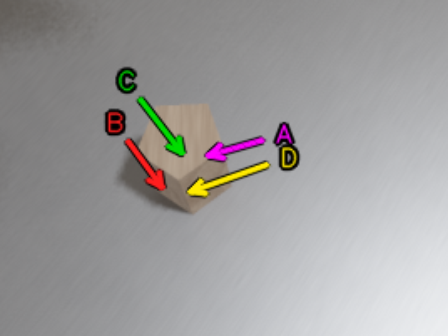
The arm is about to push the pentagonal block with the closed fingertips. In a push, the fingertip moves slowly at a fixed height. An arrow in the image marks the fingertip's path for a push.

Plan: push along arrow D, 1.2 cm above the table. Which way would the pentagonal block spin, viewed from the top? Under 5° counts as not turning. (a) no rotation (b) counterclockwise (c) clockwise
c
